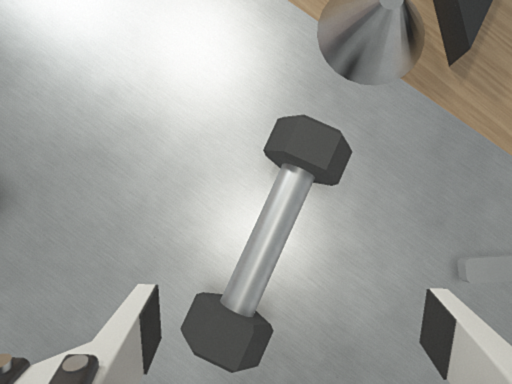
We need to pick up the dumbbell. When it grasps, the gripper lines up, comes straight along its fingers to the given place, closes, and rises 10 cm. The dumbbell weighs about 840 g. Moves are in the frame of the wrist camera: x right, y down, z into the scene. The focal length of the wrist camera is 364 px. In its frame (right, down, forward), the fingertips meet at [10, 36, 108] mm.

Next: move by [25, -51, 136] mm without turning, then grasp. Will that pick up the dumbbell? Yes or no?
No

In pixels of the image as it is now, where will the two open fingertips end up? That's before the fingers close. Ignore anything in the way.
[249, 169] and [366, 171]

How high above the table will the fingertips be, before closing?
27 mm

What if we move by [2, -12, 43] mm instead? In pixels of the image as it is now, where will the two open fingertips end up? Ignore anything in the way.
[192, 249] and [379, 251]

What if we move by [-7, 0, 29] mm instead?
[161, 286] and [367, 289]

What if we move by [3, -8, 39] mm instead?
[193, 261] and [387, 264]

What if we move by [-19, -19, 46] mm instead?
[145, 231] and [328, 234]

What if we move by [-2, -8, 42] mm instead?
[181, 258] and [370, 260]

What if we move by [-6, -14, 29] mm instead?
[164, 250] and [371, 253]

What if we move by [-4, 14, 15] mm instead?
[159, 337] and [389, 341]
